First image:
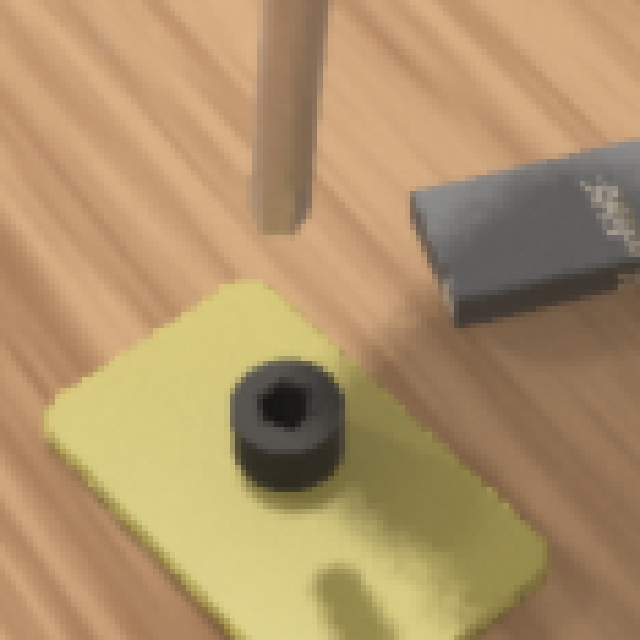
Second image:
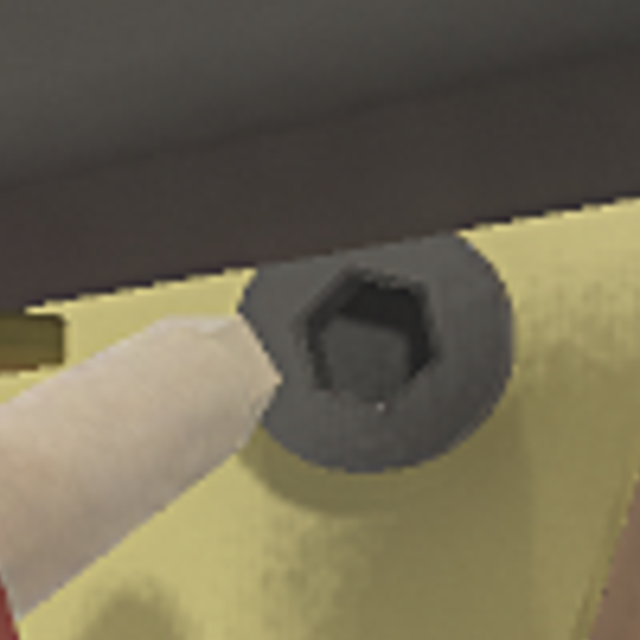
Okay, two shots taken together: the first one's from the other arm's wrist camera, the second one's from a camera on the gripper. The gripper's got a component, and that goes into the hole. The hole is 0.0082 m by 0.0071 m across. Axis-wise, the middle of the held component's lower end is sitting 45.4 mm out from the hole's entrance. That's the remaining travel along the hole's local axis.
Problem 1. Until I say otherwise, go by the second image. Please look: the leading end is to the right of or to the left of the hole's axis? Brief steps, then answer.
Leading end at (206, 381), hole at (366, 340)
Gap along the axis ≈ 45.4 mm
Pushed straight in, it lands at (317, 387)
Its miss has a component of 47.5 px left
Scale that way ≈ 16.75 px/mm
Offset = 47.5 / 16.75 = 2.8 mm
Final answer: Left
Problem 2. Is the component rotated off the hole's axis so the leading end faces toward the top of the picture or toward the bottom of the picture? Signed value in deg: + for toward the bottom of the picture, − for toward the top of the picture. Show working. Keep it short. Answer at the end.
Leading end at (206, 381)
30 mm back along its center line: (81, 461)
If it were straight, that would be at (99, 375)
The difference has a component of 86.5 px toward the bottom of the picture
At about 23.63 px/mm, that's 86.5 / 23.63 = 3.7 mm
Its tail end leans asin(3.7 / 30) = 7° that way, so its leading end points toward the top of the picture
Final answer: -7
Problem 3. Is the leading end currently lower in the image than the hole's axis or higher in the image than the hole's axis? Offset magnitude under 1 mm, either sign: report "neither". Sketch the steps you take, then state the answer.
Leading end at (206, 381), hole at (366, 340)
Gap along the axis ≈ 45.4 mm
Pushed straight in, it lands at (317, 387)
Its miss has a component of 46.9 px toward the bottom of the picture
Scale that way ≈ 16.44 px/mm
Offset = 46.9 / 16.44 = 2.9 mm
Final answer: Lower
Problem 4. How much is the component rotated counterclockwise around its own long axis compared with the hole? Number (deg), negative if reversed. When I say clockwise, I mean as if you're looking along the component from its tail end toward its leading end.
16
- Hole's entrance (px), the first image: (286, 404)
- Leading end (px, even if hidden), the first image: (278, 215)
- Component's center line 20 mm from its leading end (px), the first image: (286, 115)
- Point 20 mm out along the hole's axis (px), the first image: (281, 317)
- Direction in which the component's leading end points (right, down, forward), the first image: [-0.09, 0.55, 0.83]
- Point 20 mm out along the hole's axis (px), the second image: (327, 333)
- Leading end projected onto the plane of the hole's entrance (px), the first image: (291, 427)
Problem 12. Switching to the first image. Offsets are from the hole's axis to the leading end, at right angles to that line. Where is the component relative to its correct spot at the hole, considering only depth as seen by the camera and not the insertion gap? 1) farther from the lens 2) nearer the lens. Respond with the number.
2
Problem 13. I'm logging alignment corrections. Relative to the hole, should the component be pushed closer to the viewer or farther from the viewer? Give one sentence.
It should be pushed farther from the viewer.
